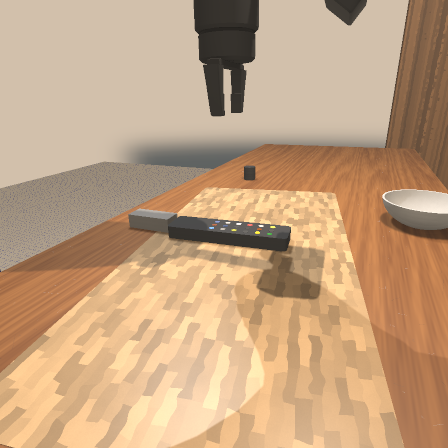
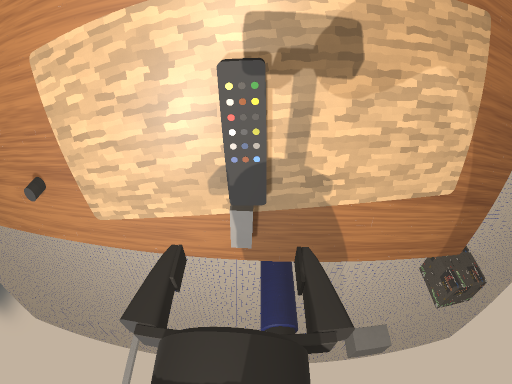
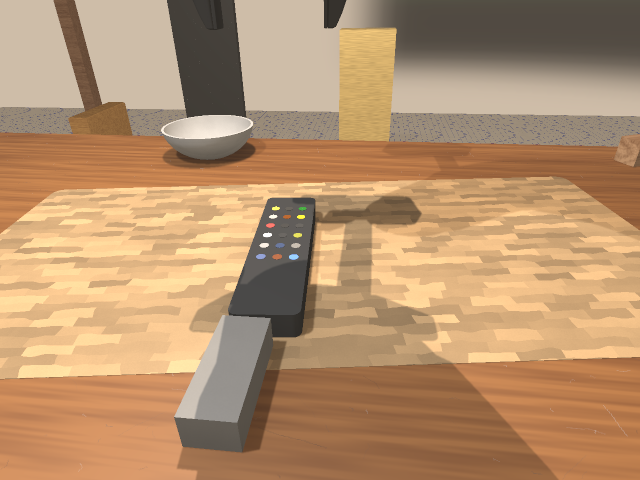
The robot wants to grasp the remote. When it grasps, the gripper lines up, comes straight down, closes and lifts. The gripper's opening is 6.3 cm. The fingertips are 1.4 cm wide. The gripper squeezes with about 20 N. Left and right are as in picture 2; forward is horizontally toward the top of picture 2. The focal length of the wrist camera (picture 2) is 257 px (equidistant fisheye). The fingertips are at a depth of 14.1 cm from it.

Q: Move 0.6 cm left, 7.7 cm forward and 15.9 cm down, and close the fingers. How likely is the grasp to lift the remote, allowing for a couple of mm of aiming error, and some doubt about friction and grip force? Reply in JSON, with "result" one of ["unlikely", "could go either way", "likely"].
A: {"result": "likely"}
